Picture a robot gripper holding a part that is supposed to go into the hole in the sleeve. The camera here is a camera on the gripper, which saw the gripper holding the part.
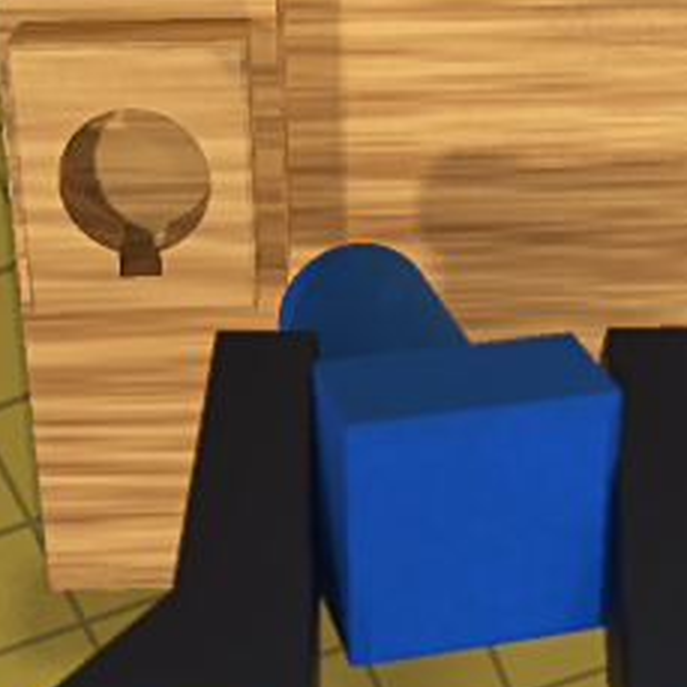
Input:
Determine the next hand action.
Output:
Tilt the part's back end 13.5 degrees left, pivoting on its tip. Shift the part 17 mm left and 3 mm toward the camera. Then push it straight in.
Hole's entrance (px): (134, 182)
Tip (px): (355, 316)
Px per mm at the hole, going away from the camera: 12.8
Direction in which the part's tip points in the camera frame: [-0.27, -0.43, 0.86]
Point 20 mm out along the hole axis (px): (102, 277)
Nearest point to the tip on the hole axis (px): (115, 238)
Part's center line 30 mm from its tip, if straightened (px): (359, 519)
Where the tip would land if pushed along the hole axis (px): (354, 255)
